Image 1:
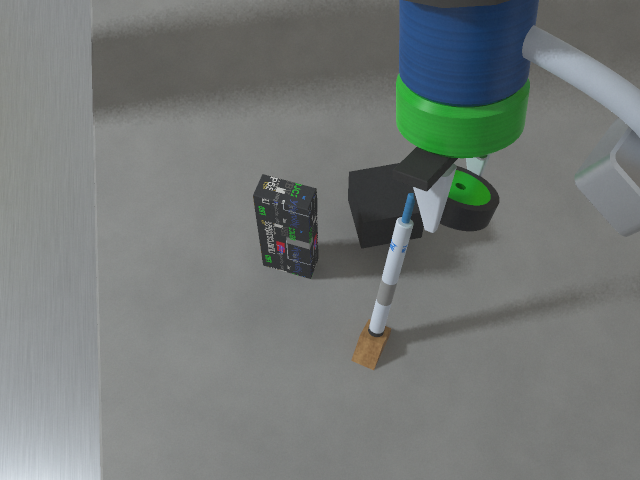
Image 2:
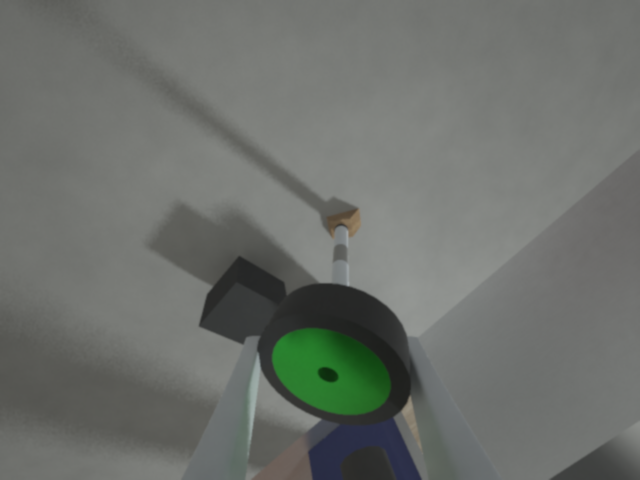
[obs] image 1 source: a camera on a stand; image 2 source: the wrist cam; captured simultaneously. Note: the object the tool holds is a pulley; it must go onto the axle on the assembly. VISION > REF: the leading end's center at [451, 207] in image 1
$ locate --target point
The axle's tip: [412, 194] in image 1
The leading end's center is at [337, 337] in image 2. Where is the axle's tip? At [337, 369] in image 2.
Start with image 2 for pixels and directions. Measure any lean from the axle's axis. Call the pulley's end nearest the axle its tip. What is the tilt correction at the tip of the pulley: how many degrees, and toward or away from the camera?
4° toward the camera
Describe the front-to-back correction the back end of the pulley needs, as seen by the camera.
Leaning away from the camera
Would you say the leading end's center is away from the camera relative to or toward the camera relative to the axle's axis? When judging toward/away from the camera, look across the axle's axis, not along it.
Toward
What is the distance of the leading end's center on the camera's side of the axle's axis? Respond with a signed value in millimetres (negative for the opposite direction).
+22.9
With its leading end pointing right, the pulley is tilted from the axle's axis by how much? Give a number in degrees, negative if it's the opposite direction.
+10
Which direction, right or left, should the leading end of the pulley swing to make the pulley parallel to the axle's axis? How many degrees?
Left, 10°
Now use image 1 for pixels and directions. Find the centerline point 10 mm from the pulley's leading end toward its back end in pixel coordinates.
[458, 192]
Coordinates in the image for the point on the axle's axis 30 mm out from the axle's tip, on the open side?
[424, 150]
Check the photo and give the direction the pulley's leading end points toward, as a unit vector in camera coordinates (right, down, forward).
[-0.27, 0.78, 0.57]
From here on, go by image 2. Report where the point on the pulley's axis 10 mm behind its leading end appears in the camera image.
[330, 363]
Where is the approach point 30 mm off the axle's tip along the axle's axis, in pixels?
[334, 470]
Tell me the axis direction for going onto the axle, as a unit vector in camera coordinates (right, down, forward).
[0.10, -0.48, 0.87]
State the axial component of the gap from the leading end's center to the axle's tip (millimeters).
4.0 mm
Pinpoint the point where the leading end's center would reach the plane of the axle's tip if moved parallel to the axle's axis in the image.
[337, 327]
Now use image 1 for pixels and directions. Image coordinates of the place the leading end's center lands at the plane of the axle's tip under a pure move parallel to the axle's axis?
[449, 212]
